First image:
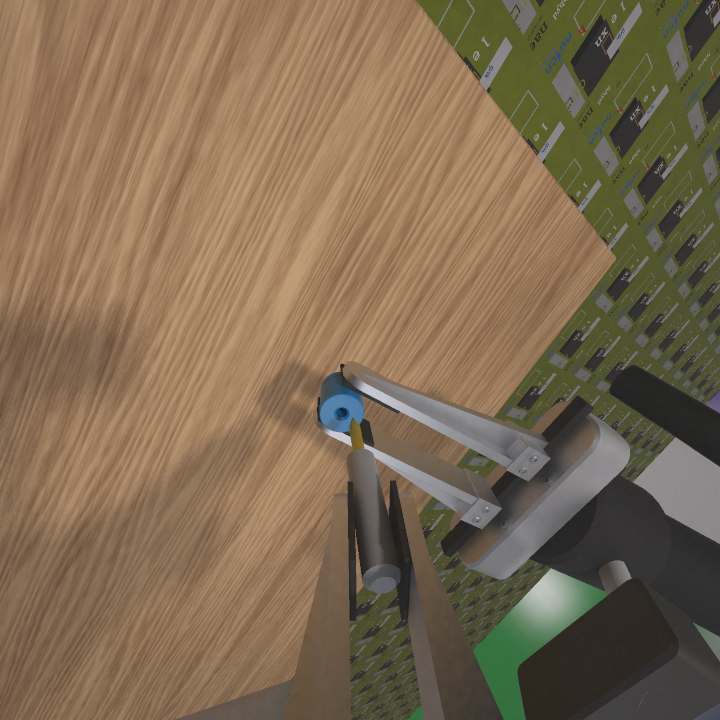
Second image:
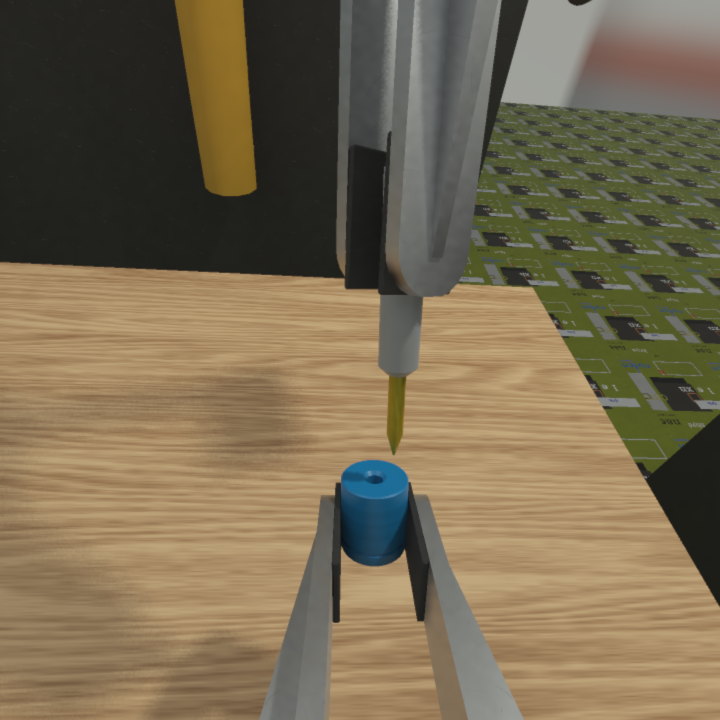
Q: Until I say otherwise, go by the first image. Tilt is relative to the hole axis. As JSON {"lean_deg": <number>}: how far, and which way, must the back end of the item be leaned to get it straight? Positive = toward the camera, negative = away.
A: {"lean_deg": 2}
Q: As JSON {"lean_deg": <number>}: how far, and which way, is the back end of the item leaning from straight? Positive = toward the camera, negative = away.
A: {"lean_deg": -2}
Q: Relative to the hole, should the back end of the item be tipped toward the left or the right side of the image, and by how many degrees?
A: Toward the left side, 3 degrees
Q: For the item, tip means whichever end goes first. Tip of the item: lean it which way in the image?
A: Right
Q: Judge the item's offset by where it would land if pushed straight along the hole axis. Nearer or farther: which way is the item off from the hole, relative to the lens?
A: Nearer
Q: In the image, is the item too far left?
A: No
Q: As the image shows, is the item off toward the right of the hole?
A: Yes
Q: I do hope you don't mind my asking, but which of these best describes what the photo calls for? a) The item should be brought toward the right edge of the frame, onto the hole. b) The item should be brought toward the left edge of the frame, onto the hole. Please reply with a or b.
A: b
